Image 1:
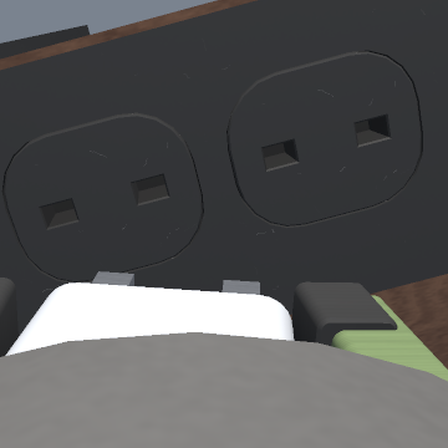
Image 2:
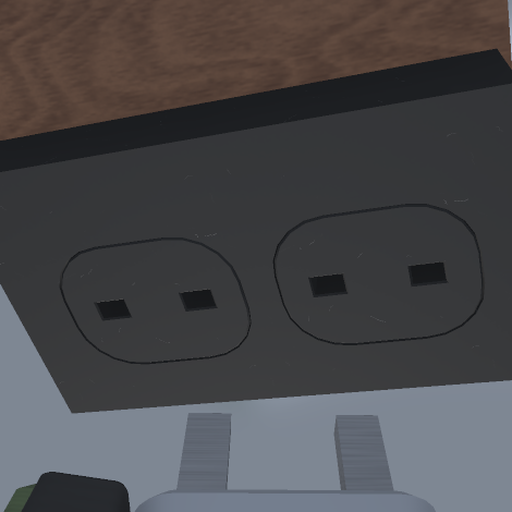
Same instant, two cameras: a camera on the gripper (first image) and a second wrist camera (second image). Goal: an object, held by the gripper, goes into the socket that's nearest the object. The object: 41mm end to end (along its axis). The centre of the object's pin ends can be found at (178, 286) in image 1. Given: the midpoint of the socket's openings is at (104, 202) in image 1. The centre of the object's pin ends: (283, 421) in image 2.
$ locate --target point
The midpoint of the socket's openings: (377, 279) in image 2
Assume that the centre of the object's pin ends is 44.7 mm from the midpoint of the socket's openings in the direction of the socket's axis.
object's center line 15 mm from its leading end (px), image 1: (168, 322)
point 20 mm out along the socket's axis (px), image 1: (99, 222)
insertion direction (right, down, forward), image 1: [-0.07, -0.36, 0.93]
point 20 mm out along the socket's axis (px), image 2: (378, 344)
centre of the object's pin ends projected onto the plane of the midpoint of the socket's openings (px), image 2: (309, 253)
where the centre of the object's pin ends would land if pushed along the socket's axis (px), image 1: (169, 224)
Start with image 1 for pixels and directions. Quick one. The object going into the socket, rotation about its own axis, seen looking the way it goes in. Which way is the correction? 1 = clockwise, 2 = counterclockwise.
2
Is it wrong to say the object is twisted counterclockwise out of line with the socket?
Yes
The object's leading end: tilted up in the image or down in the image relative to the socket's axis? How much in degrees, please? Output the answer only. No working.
up, 2.9°
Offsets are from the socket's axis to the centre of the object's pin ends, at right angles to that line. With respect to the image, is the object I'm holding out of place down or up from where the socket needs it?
down
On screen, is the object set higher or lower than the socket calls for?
lower
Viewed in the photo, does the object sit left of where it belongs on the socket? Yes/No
No
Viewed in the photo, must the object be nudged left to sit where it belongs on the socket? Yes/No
Yes
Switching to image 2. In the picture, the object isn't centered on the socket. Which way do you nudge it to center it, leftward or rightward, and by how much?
Rightward, 15.1 mm
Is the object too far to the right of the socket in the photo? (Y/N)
N
